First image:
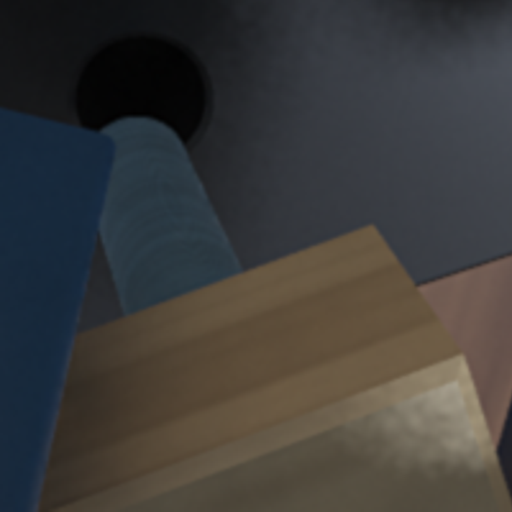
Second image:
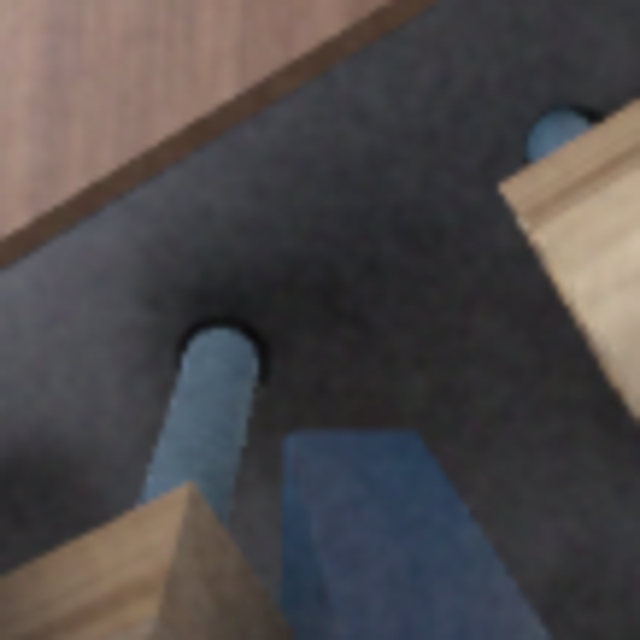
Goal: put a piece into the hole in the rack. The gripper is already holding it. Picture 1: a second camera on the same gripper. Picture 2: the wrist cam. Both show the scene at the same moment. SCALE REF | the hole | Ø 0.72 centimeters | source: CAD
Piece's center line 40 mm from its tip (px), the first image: (250, 466)
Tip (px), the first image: (135, 168)
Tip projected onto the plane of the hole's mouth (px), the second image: (223, 341)
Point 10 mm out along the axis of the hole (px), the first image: (145, 161)
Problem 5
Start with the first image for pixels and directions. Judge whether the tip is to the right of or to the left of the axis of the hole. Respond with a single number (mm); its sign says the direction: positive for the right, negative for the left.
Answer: -0.5
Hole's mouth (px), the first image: (140, 101)
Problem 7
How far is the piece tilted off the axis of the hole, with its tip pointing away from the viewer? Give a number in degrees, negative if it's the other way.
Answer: 4
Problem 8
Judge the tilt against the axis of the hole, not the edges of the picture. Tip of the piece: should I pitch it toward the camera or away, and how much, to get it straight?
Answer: Toward, 4°
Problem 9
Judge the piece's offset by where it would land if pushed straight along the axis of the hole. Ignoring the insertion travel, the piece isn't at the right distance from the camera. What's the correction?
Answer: Bring it closer to the camera.
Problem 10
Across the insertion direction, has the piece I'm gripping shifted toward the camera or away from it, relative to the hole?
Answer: It has shifted away from the camera.
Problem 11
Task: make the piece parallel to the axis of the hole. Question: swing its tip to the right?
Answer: Yes
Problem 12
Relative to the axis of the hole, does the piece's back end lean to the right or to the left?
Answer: Right
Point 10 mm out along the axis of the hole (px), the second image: (219, 401)
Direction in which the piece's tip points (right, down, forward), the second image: [0.14, -0.26, 0.95]
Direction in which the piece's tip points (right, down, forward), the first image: [-0.16, -0.12, 0.98]
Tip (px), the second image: (221, 363)
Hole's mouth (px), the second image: (223, 362)
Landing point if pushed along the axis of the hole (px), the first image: (133, 131)
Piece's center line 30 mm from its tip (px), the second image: (173, 550)
